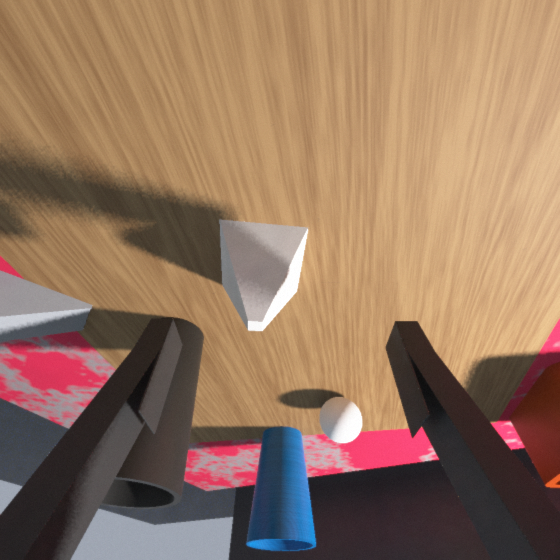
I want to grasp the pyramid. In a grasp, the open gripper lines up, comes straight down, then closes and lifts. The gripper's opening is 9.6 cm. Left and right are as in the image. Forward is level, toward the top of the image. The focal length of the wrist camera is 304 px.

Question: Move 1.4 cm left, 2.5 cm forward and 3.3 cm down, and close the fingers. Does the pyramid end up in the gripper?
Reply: No.
